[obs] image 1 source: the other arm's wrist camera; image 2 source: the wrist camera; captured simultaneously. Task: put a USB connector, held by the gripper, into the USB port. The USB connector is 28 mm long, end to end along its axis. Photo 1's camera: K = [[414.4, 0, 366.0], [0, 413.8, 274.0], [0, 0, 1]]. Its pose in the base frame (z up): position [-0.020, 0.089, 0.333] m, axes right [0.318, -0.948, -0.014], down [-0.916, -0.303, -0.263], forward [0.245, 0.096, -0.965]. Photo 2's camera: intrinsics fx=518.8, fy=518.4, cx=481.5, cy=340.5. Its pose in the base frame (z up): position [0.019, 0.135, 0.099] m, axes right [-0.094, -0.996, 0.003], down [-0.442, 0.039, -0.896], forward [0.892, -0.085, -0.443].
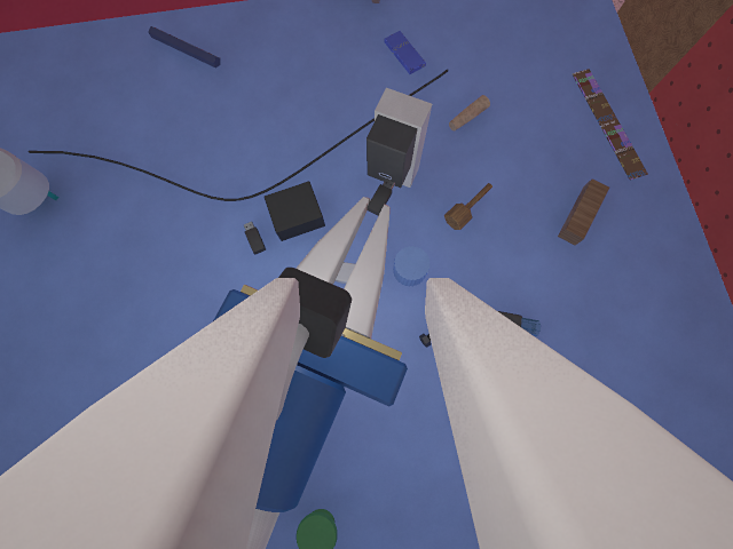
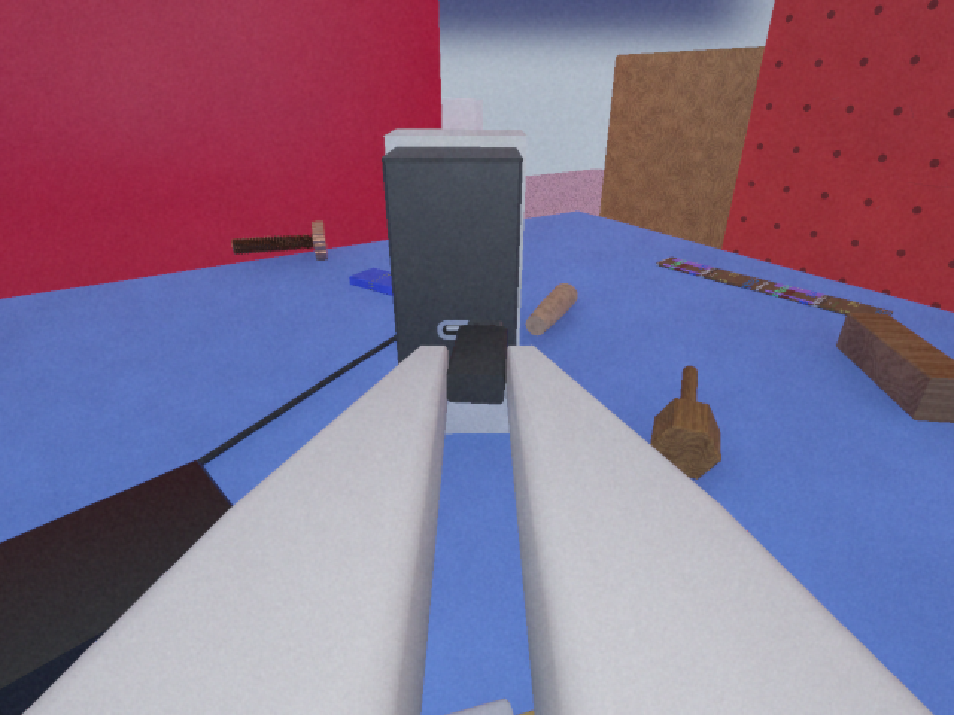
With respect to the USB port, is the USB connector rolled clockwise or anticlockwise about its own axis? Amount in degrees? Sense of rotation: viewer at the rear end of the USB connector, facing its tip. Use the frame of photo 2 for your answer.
0°

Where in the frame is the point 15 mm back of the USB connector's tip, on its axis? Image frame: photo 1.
[381, 197]

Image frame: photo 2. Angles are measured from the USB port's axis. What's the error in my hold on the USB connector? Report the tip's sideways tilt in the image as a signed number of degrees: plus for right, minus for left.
5°

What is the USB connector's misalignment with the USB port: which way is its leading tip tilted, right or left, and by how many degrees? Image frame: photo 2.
Right, 5 degrees

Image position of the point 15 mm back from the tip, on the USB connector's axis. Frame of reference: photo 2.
[480, 355]

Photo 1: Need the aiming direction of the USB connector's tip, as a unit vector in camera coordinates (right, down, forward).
[0.47, -0.85, 0.22]

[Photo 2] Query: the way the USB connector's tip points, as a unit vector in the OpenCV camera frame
[0.07, -0.45, 0.89]

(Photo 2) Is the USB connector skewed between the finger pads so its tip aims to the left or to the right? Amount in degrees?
right, 5°

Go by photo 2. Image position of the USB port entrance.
[460, 329]

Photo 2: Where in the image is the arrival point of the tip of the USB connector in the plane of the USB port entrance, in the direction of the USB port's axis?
[485, 316]

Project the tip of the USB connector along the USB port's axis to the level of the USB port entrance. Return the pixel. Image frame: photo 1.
[392, 176]

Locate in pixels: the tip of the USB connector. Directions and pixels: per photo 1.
[390, 181]

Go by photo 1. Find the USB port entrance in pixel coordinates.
[385, 175]

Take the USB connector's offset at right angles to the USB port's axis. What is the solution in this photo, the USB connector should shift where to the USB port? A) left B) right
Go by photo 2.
A

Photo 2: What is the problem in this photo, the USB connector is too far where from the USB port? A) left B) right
B

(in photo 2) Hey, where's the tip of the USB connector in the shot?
[485, 324]

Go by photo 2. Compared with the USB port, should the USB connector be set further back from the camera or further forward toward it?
Further back

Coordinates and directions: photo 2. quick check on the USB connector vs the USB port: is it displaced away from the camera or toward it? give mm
toward the camera, 3.6 mm

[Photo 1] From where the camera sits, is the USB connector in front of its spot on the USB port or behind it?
in front

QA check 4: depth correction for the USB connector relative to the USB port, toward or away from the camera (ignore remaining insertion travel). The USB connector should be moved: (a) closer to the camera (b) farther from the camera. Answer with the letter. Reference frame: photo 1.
b
